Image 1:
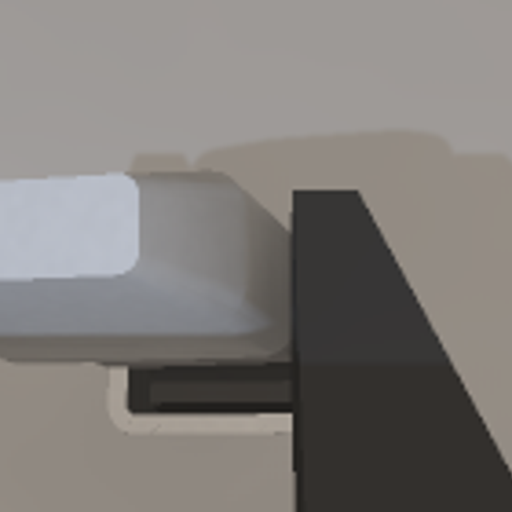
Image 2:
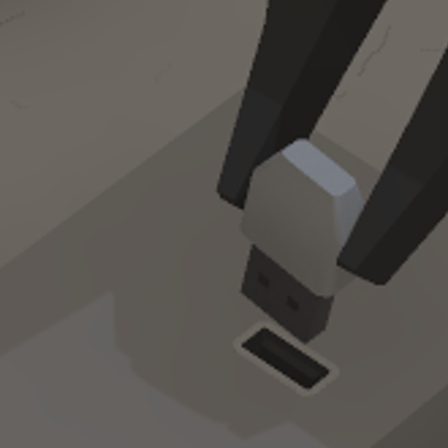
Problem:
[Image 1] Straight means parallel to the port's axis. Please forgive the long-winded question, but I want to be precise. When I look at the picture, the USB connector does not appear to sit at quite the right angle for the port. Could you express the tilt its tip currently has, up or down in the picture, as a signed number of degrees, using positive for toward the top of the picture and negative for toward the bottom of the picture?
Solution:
+2°

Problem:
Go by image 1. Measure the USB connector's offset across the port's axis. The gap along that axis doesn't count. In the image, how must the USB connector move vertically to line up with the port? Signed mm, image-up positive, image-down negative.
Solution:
-1 mm

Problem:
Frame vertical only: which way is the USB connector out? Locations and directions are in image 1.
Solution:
Toward the top

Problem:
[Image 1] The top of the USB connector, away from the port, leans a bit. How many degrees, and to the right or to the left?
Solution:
9° to the left

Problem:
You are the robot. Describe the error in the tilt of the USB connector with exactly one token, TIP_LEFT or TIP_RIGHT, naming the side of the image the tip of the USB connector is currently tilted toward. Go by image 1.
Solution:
TIP_RIGHT
